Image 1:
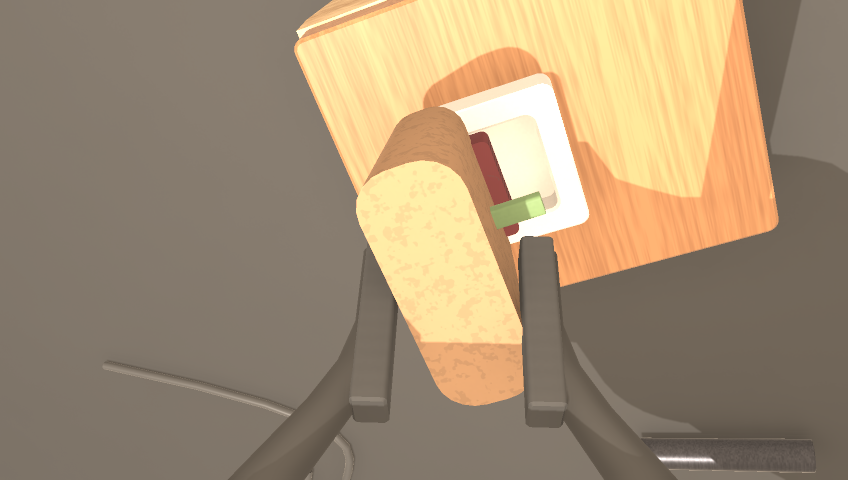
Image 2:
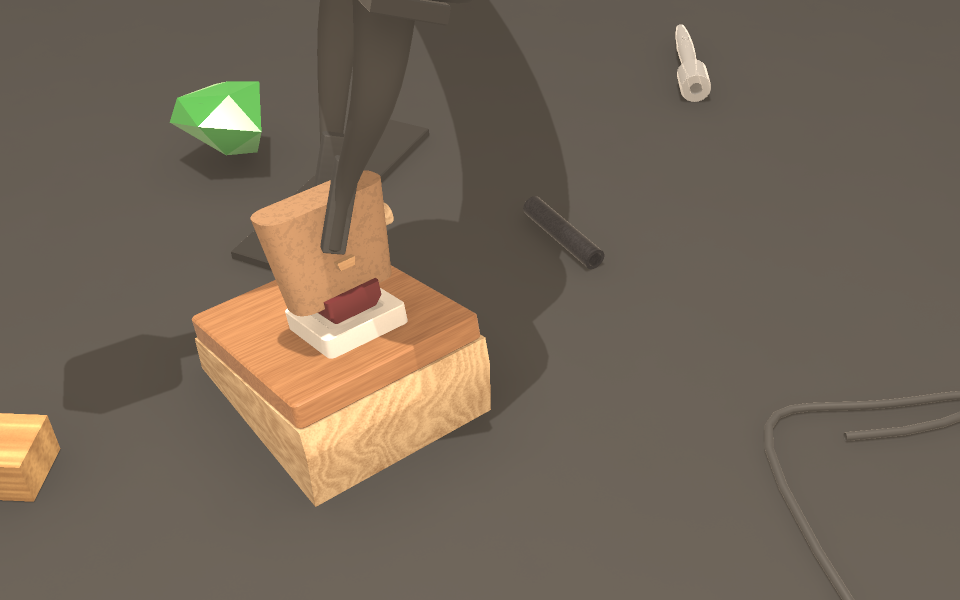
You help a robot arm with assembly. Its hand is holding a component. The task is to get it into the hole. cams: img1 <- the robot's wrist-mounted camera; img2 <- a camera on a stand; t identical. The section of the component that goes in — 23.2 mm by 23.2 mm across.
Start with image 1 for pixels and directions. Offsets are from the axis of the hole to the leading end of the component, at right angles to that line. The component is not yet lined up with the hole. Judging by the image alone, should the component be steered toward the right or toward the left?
Toward the right

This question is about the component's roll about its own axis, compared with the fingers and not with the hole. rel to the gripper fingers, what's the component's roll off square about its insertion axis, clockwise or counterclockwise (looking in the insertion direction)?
counterclockwise
